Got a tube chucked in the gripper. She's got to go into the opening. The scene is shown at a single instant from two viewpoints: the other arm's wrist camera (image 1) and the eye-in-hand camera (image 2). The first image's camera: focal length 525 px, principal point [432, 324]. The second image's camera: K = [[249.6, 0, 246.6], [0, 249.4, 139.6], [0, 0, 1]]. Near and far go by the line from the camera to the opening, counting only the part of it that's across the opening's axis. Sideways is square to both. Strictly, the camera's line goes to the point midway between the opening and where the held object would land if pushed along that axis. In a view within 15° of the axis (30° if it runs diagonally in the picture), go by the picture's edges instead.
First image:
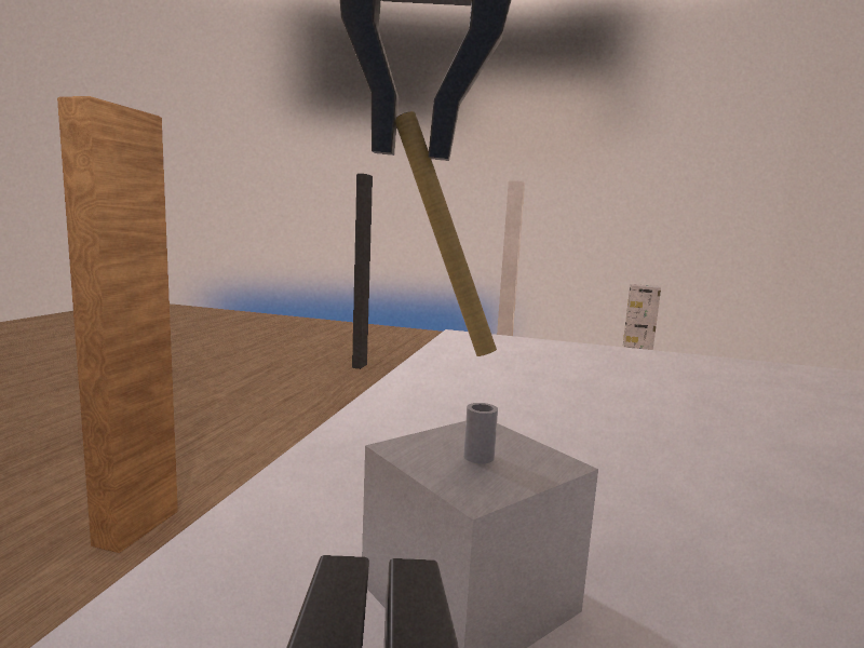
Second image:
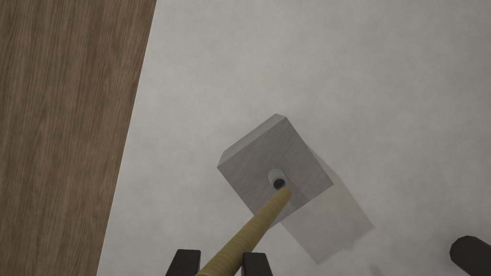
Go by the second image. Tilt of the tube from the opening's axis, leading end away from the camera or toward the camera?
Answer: Away

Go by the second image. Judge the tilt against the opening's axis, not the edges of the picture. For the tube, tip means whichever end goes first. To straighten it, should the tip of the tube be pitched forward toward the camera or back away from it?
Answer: The tip should be pitched forward toward the camera.

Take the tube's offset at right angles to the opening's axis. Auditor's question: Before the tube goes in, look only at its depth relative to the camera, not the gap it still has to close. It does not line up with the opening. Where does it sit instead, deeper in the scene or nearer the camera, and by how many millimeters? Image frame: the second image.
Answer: Nearer the camera, 1 mm

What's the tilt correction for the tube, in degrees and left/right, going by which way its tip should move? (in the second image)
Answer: 18° left
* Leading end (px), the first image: [486, 352]
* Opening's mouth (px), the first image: [482, 407]
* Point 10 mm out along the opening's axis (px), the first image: [483, 387]
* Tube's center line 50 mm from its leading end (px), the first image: [451, 250]
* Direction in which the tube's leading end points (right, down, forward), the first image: [0.33, 0.94, 0.11]
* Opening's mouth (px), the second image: [279, 184]
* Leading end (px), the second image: [285, 193]
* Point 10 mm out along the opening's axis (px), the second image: [281, 188]
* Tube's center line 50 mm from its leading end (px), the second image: [264, 218]
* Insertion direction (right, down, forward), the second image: [-0.01, -0.15, 0.99]
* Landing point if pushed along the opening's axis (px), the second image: [280, 182]
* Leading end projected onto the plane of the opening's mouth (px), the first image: [482, 406]
